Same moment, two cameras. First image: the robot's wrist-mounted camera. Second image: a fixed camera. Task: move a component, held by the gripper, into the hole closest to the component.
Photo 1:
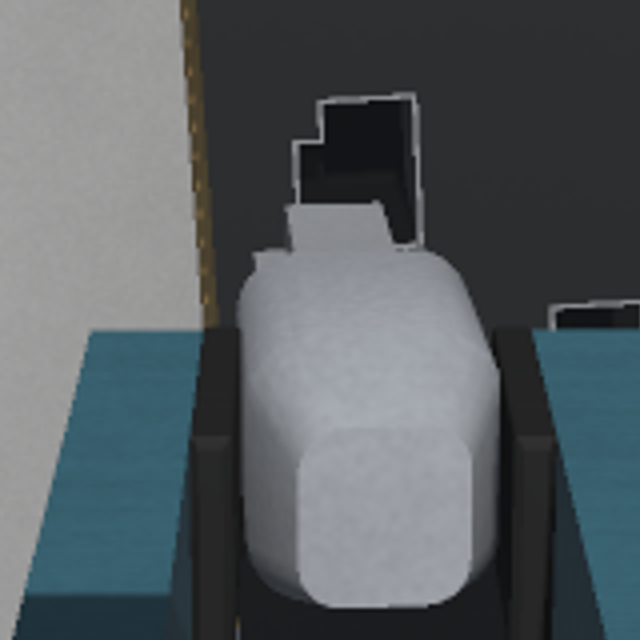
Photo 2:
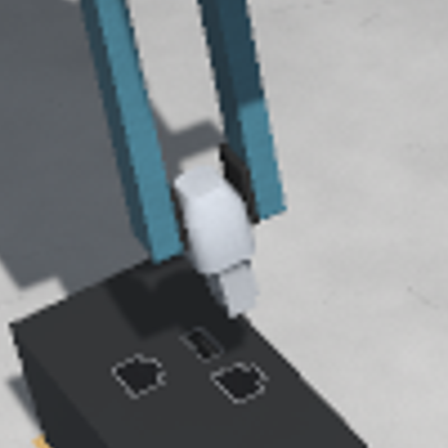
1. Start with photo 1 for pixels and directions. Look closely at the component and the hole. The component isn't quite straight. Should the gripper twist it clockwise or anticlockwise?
anticlockwise

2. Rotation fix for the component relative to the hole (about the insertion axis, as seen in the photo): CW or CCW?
CCW

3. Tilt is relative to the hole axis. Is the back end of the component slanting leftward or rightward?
It slants rightward.

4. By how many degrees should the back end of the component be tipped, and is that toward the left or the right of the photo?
2°, toward the left.

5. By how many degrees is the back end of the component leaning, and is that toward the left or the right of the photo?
2°, toward the right.

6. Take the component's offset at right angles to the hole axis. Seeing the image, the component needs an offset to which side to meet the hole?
The right
